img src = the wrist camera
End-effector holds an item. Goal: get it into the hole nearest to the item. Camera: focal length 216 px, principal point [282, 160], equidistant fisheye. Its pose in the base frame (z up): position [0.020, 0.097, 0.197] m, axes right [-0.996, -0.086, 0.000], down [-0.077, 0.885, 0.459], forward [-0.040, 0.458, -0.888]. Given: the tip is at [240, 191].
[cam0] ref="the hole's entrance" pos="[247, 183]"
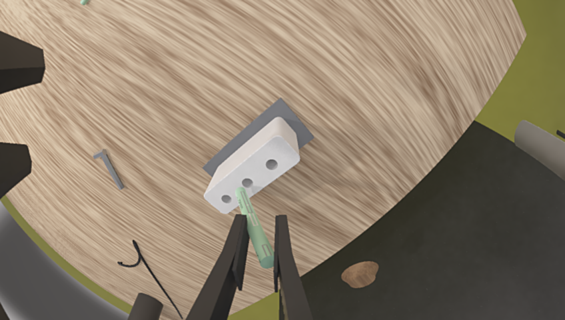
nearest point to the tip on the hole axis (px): [246, 188]
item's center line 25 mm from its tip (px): [247, 209]
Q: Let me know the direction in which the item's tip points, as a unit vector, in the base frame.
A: [0.32, 0.18, -0.93]
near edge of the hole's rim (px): [248, 178]
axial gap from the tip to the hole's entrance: 7 mm
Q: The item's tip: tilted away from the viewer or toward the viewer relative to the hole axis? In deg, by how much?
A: 15 degrees away
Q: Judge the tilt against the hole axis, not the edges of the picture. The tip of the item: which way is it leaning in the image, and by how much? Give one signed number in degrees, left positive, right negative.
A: 16°
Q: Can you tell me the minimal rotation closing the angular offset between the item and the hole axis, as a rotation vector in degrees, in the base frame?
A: [-11, 19, 0]
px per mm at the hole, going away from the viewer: 1.2
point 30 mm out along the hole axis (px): [240, 210]
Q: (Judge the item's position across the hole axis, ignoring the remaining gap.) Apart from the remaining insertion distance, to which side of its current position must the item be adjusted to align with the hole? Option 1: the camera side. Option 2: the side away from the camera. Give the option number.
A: 1
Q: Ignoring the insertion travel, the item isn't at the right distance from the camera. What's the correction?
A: Bring it closer to the camera.
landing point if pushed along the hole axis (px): [241, 186]
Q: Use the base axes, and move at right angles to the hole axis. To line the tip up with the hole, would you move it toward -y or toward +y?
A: -y
